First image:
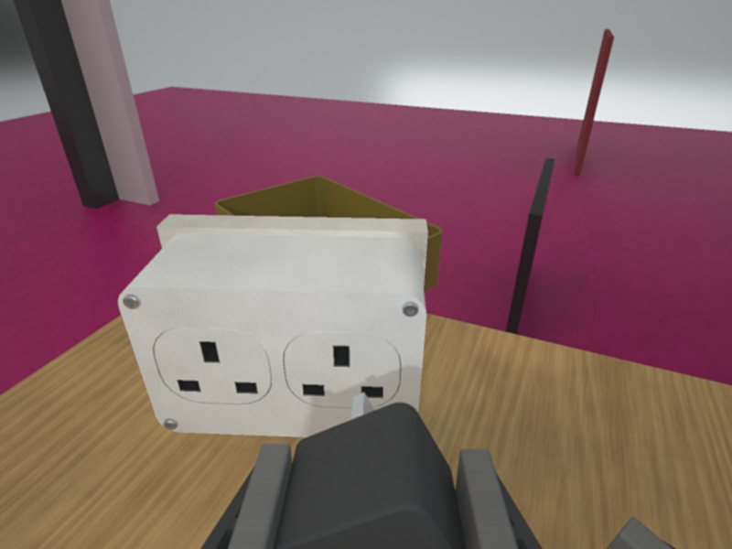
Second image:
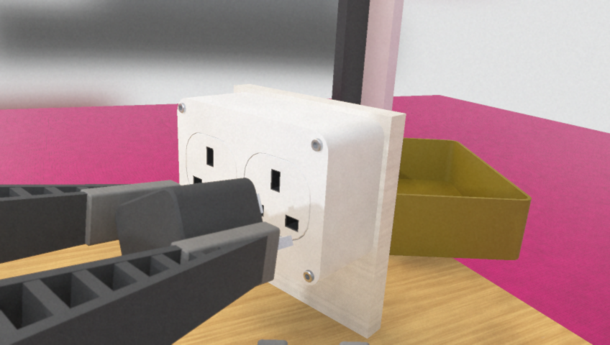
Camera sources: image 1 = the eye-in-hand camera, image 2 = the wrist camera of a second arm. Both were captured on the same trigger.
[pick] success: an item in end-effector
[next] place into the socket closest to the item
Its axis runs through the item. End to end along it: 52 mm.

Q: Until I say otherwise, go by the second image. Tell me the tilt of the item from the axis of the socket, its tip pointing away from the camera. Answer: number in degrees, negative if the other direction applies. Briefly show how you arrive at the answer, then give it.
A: If it were straight, the item would be seen about 51° from end-on
It's seen about 46° from end-on
Its back end leans 51 - 46 = 5° closer to the camera, so its tip points farther from the camera
=> +5
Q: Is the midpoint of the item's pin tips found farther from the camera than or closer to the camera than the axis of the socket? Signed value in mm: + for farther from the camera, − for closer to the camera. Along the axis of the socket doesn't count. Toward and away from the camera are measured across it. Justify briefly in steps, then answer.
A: The second image: tip at [262, 221], socket at [274, 196]
The first image: tip at [374, 419], socket at [342, 372]
Let g be the gap along the axis, d the offset away from the second image's camera, and s the offset downward in the second image
s ≈ 8.5 mm
In the second image it looks 7.8 mm out along the axis: 0.75 g + 0.66 d - 0.02 s = 7.8
In the first image it looks 12.7 mm across the axis (right is positive): -0.79 d + 0.61 s = 12.7
Solving: g = 19.0 mm, d = -9.5 mm
=> -9.5
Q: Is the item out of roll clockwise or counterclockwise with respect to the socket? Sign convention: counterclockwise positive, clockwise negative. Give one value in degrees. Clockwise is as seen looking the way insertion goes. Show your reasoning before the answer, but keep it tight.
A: Across its tip, its midline runs from [256, 194] to [269, 249]
Matched to the socket, that would run from [266, 194] to [259, 248]
So it's rolled about 28° counterclockwise
=> +28
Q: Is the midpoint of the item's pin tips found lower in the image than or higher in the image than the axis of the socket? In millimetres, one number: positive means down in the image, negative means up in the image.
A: +8.5
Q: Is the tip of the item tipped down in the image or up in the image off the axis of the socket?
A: Down
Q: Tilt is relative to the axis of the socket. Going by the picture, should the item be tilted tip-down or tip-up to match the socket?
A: tip-up
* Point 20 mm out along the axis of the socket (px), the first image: [336, 414]
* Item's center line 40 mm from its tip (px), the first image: [373, 529]
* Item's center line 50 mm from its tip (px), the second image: [153, 247]
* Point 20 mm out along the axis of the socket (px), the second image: [240, 207]
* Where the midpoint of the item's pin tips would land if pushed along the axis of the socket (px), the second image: [294, 209]
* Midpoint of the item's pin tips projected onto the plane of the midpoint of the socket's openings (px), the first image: [376, 378]
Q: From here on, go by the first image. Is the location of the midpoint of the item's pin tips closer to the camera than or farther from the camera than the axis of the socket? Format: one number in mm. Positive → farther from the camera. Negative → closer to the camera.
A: +1.6
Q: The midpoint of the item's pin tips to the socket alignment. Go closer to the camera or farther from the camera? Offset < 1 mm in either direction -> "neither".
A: Closer
